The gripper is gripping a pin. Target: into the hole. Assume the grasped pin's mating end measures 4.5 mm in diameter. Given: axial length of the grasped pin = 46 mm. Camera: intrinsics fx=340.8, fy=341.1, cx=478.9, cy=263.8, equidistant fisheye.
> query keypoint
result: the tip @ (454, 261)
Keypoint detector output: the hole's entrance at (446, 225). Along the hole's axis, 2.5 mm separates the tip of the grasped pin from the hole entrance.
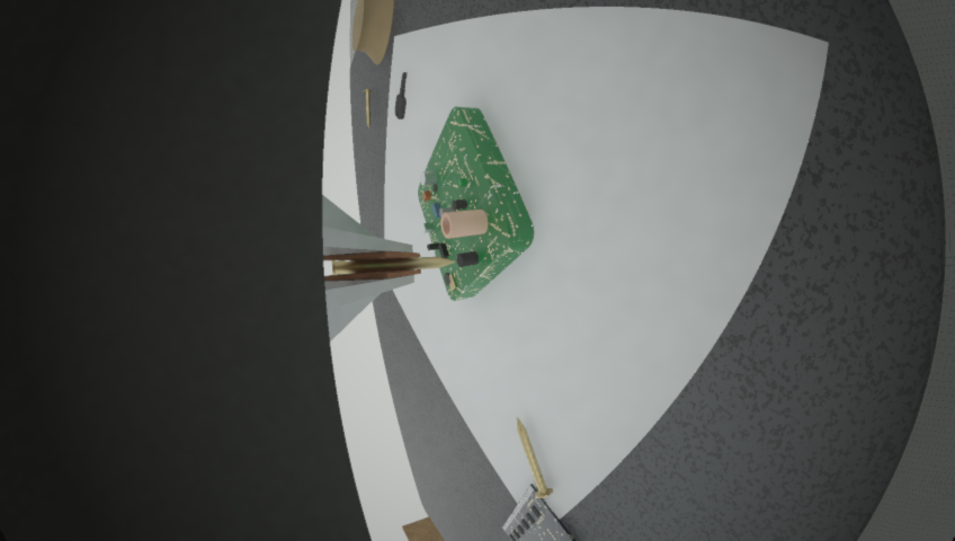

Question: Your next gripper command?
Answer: Swing the pin's tail end 6° toward the bottom of the picture and 3° nearer to the camera, pivoting on its tip. Move the pin 15 mm toward the top of the picture and 9 mm further from the camera. Then push it straight in.
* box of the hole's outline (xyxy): [442, 216, 449, 234]
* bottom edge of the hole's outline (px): (447, 234)
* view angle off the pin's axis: 69°
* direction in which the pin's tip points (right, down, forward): [0.90, -0.05, 0.43]
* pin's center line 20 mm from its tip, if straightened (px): (405, 269)
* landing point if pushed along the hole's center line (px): (460, 260)
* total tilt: 7°
